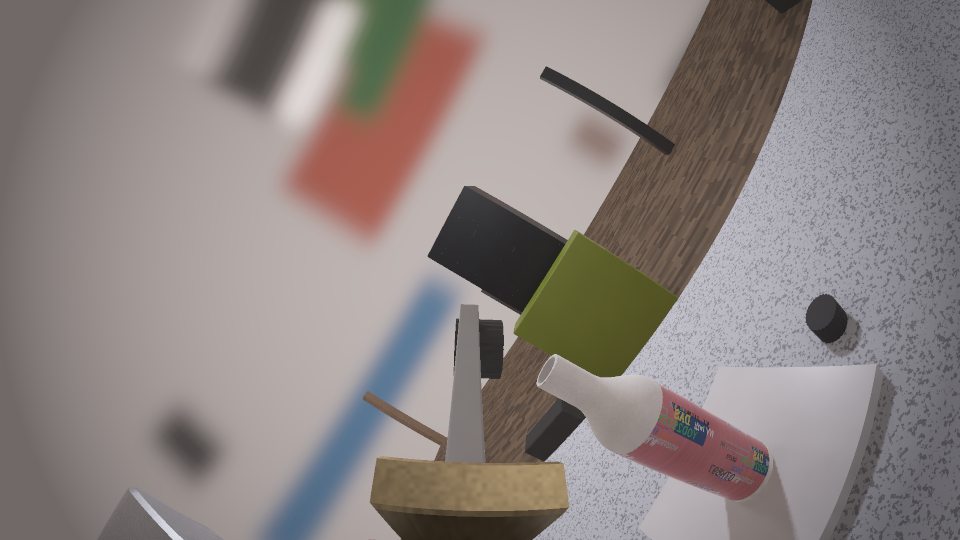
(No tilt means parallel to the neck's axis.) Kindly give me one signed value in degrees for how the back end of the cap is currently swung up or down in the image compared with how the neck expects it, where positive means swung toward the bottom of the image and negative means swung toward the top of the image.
+28°
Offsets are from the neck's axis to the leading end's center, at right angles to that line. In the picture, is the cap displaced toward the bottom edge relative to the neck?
Yes
